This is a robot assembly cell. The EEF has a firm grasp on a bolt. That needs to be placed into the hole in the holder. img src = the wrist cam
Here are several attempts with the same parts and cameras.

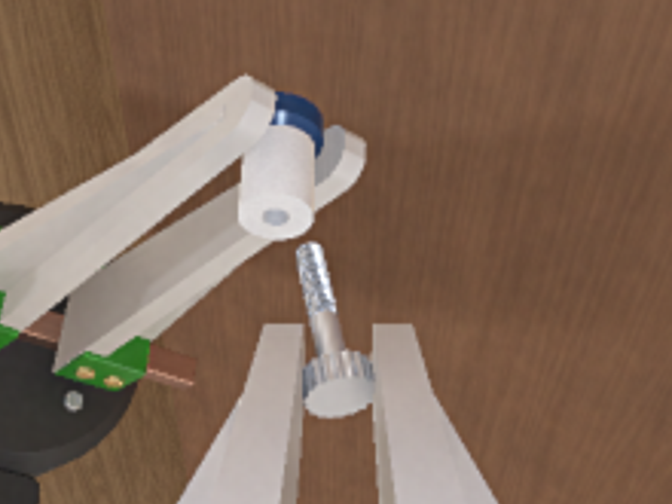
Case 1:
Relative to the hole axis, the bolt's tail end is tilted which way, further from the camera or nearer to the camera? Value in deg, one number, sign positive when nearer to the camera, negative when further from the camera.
6

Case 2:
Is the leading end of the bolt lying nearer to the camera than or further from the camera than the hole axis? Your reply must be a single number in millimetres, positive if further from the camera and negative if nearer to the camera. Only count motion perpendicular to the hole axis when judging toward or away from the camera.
-17.9

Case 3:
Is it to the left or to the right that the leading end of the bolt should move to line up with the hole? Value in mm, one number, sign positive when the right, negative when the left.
-5.4

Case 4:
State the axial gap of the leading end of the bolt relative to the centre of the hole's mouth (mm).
19.7 mm

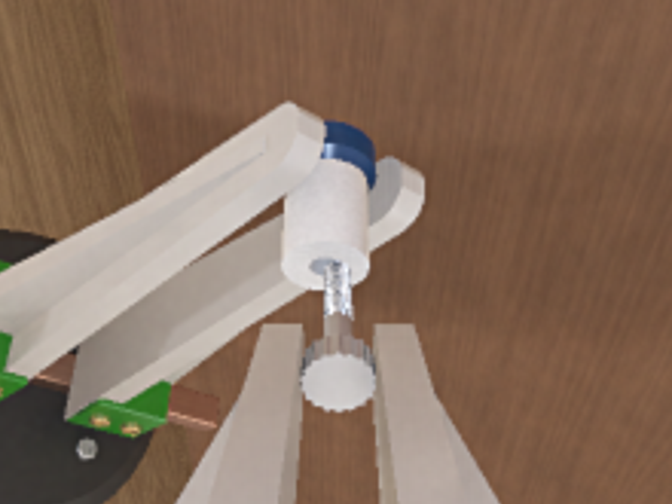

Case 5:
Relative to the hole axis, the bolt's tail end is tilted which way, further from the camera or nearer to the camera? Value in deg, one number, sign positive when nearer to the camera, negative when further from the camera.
22

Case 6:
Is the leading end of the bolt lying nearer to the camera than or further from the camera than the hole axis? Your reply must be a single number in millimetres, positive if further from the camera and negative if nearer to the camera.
0.0

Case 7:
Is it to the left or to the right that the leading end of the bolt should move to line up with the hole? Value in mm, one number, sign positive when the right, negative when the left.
-1.8

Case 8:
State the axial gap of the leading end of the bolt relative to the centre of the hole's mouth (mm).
0.8 mm

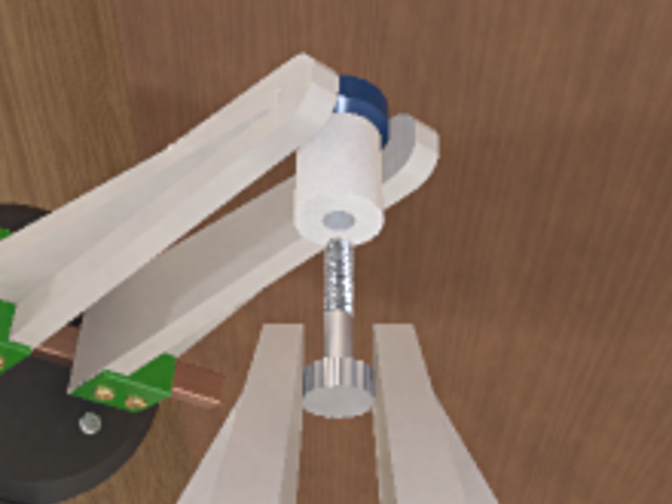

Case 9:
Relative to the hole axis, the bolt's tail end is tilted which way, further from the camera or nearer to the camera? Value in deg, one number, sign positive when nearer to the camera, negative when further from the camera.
0

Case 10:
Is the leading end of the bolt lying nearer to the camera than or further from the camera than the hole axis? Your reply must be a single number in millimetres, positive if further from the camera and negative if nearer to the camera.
0.0

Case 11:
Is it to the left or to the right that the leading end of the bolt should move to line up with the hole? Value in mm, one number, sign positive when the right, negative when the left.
0.0

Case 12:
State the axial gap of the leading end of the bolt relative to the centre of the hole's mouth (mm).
4.2 mm

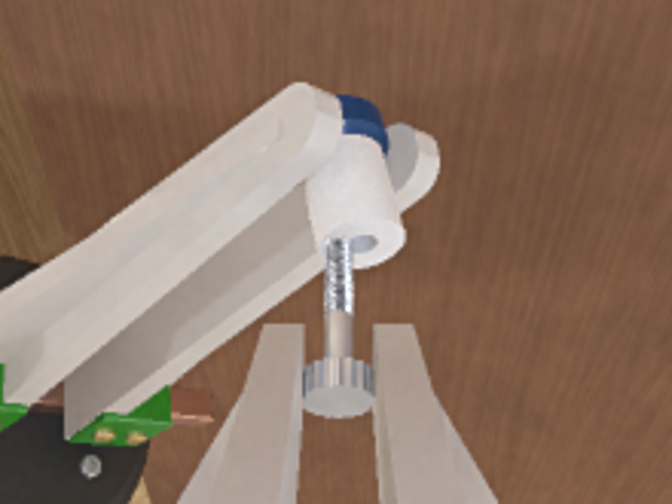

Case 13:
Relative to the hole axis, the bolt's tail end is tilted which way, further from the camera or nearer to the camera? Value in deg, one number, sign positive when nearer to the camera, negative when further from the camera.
4

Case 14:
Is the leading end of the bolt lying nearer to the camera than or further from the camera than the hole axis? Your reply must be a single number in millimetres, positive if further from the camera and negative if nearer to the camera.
-2.3

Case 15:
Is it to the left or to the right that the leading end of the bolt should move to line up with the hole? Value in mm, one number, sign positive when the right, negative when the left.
3.2

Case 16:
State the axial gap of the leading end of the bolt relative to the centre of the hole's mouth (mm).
0.5 mm
